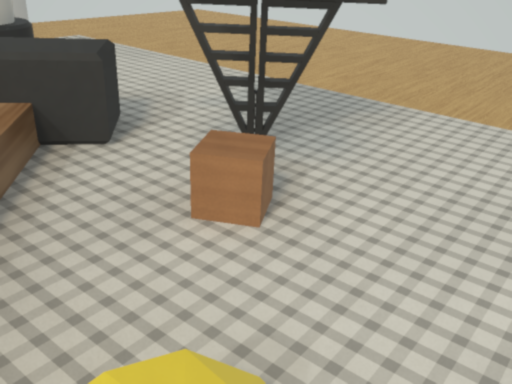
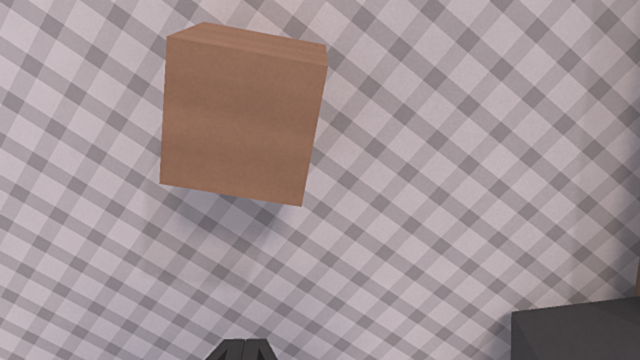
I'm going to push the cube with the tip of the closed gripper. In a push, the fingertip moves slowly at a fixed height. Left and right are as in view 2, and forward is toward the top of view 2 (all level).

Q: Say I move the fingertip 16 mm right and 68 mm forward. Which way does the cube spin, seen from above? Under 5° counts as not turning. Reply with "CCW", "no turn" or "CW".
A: CCW
